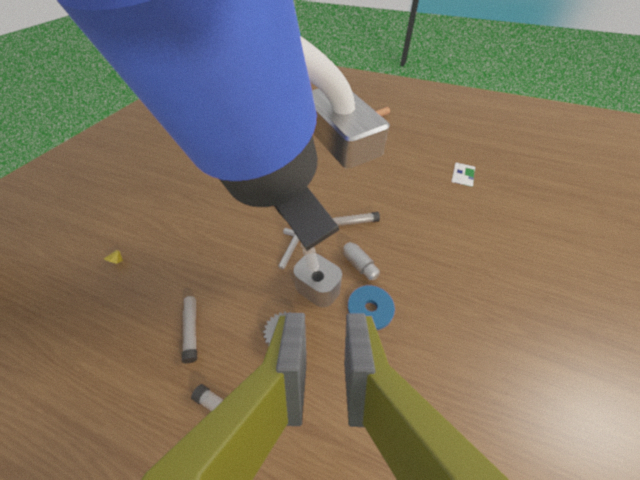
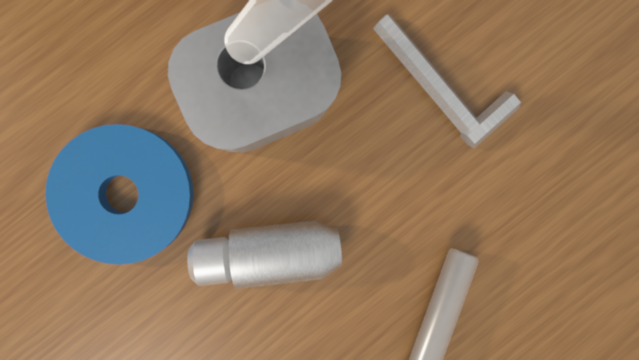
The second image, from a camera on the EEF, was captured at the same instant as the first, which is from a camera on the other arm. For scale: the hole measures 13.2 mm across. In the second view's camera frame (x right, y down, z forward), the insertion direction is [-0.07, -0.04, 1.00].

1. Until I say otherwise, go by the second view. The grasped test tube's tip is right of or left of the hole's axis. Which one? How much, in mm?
2.3 mm right

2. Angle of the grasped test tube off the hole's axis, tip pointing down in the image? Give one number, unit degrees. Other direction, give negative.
1

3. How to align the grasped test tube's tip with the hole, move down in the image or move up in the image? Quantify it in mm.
2.8 mm down

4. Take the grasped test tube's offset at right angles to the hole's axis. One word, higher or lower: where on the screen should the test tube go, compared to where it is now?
lower

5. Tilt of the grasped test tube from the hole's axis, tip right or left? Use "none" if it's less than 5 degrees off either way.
Left

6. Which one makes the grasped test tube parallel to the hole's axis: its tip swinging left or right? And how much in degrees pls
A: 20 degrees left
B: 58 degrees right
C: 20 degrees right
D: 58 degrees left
C

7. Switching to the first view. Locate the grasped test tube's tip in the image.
(313, 268)

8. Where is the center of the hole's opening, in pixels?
(317, 275)

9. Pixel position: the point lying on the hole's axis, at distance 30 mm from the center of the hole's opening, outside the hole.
(317, 258)

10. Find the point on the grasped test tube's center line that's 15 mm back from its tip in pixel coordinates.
(310, 256)

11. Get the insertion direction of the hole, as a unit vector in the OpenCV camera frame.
[0.00, 0.63, 0.78]

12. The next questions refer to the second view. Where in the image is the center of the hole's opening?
(240, 65)

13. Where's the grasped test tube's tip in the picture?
(244, 43)

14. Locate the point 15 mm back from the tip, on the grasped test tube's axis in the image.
(262, 25)

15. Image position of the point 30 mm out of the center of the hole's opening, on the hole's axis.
(225, 34)

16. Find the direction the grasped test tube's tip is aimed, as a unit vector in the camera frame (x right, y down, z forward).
[-0.41, -0.02, 0.91]

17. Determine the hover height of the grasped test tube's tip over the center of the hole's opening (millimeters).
12.4

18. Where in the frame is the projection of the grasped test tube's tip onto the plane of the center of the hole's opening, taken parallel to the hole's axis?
(248, 55)

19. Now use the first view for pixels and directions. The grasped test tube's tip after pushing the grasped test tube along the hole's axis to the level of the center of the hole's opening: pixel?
(314, 275)

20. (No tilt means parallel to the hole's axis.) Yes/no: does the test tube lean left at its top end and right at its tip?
yes
